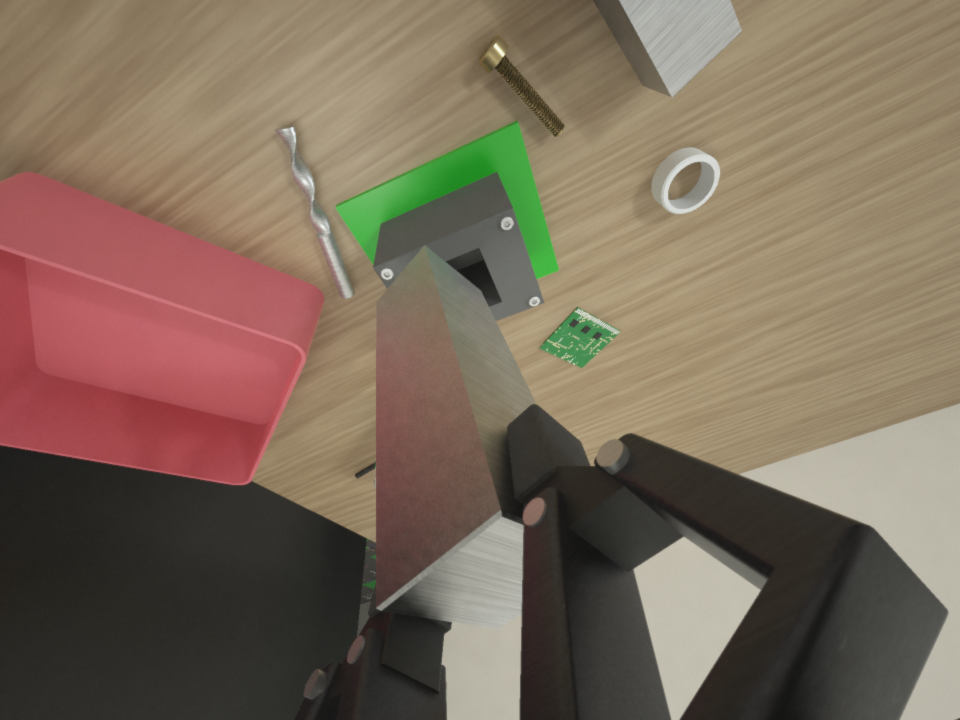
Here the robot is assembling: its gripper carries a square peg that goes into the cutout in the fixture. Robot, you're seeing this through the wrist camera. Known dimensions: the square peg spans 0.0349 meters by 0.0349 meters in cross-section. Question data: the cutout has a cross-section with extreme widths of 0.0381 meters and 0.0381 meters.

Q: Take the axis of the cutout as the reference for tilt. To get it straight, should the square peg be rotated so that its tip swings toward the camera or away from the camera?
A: Toward the camera
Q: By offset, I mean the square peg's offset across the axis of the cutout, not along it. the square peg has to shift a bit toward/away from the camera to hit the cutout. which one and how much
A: away, 18.4 mm
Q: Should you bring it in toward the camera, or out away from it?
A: Out away from it
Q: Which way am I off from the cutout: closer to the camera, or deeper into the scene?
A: Closer to the camera.
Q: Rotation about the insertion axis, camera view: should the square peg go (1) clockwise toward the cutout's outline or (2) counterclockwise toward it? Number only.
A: 1
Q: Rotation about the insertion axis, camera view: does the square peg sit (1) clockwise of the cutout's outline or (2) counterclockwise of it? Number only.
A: 2
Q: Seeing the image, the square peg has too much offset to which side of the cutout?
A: The left
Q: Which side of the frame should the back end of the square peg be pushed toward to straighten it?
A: Left
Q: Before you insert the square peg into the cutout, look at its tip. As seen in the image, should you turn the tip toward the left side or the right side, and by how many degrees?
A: The right side, 6 degrees
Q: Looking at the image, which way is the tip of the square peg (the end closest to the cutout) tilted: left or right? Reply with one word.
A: left
